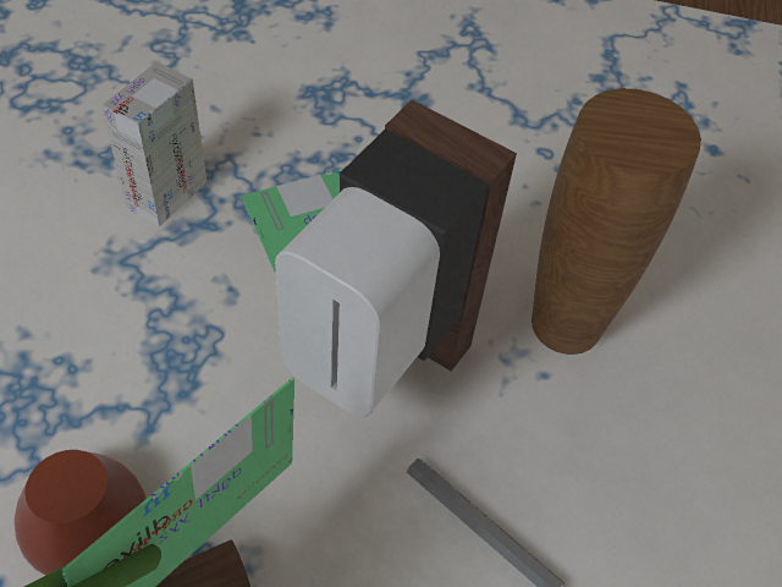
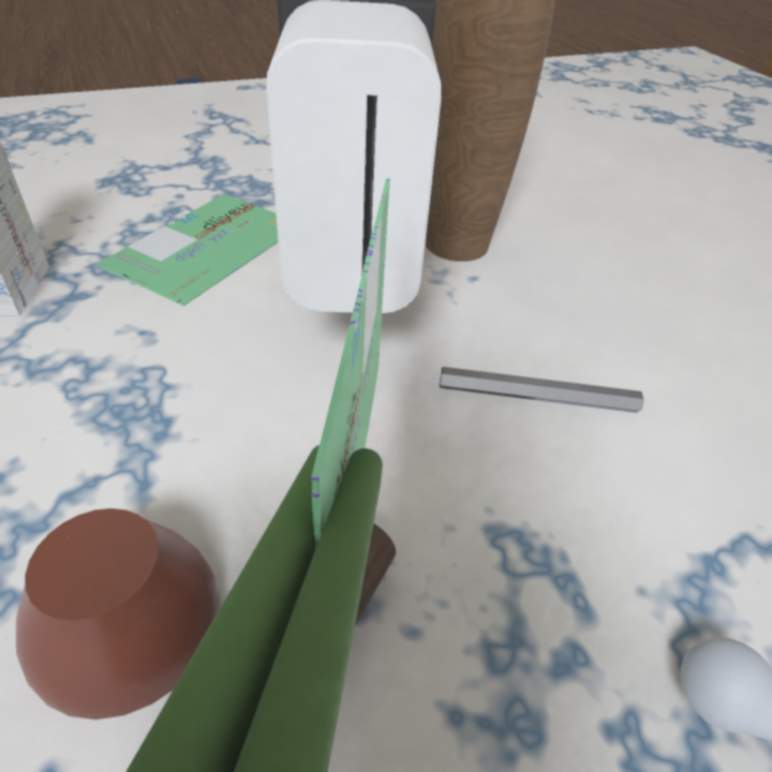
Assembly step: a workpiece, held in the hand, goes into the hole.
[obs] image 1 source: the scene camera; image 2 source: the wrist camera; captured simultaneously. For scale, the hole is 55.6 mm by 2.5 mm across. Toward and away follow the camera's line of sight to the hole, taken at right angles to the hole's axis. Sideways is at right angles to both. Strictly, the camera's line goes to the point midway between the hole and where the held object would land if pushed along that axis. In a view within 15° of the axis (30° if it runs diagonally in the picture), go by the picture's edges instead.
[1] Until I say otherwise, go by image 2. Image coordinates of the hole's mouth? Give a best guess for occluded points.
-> (368, 203)
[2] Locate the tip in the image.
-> (381, 284)
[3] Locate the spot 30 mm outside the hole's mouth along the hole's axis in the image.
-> (368, 264)
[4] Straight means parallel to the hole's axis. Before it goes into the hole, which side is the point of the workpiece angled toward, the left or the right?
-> It's angled toward the right.
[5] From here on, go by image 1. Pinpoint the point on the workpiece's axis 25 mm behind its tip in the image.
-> (237, 471)
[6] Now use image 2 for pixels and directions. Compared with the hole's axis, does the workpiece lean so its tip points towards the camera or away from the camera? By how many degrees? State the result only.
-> 4° away
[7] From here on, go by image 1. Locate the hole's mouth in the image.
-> (334, 348)
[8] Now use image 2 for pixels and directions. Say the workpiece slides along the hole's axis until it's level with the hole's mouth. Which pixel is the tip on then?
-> (380, 226)
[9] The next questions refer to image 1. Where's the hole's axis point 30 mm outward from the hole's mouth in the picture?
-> (280, 410)
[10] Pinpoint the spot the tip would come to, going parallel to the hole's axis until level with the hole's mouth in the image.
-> (342, 365)
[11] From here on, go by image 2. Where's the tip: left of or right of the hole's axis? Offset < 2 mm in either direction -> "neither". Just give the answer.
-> Right
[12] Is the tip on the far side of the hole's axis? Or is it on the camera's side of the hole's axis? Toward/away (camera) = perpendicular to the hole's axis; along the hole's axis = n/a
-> Far side
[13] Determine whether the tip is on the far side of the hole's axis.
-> Yes
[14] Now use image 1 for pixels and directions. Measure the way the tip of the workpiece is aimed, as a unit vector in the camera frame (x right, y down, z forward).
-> [0.65, -0.55, 0.52]
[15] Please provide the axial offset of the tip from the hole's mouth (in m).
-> 0.0280
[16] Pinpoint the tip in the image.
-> (292, 422)
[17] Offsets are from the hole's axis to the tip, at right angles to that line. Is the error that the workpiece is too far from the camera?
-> Yes
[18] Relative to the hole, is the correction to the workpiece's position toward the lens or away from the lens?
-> Toward the lens
